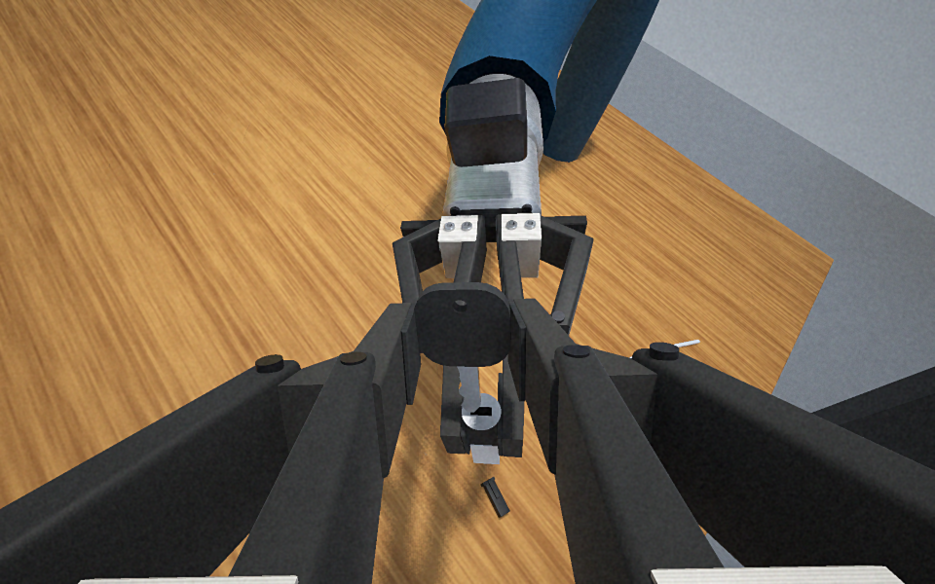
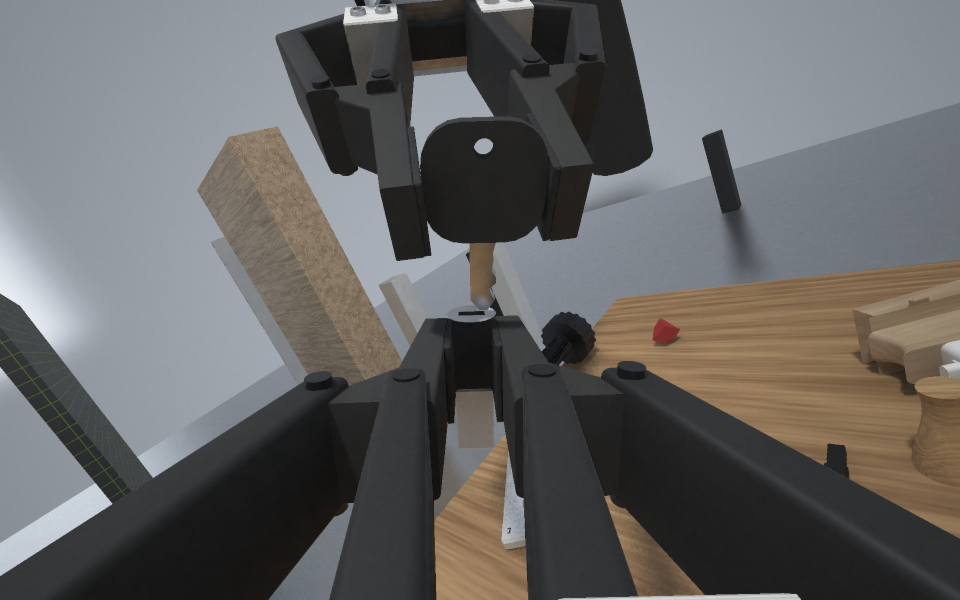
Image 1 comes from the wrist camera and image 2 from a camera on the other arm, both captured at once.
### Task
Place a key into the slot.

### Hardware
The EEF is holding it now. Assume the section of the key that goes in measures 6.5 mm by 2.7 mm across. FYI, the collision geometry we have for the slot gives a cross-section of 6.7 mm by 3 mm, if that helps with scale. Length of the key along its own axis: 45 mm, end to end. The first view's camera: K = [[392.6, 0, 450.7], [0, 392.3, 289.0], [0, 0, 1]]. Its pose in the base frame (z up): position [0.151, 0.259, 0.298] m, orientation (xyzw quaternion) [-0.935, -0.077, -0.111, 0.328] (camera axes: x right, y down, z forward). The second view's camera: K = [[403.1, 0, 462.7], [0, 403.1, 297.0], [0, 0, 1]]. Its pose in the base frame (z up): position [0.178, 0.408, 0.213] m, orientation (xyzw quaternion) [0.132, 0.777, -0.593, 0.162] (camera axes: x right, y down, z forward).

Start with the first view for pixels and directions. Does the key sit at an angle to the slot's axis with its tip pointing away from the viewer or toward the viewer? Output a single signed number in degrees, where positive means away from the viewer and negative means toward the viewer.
-17
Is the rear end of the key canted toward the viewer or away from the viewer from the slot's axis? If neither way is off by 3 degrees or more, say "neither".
away
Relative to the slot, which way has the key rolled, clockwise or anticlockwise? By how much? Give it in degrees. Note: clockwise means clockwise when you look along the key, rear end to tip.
0 degrees
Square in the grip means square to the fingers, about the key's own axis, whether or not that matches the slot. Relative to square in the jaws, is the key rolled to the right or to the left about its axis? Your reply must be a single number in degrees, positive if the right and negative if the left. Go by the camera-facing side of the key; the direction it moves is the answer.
-8
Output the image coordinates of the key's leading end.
(471, 408)
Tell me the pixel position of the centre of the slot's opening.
(481, 411)
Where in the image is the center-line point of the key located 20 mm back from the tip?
(466, 360)
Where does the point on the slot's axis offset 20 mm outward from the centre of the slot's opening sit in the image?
(477, 379)
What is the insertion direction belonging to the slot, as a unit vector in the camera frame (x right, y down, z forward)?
[0.11, 0.67, 0.73]
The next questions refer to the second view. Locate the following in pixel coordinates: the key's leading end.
(483, 306)
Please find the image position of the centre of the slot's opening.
(471, 313)
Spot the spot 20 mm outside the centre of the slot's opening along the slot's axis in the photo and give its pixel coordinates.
(468, 235)
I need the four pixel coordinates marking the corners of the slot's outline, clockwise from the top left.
(458, 312), (484, 311), (484, 315), (458, 315)
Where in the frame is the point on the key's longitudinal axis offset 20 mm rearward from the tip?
(483, 235)
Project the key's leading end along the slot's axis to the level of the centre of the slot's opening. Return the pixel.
(483, 312)
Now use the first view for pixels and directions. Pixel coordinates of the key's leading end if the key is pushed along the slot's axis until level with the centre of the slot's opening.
(471, 411)
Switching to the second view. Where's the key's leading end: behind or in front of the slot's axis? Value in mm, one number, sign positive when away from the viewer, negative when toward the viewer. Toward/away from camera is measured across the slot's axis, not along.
0.2
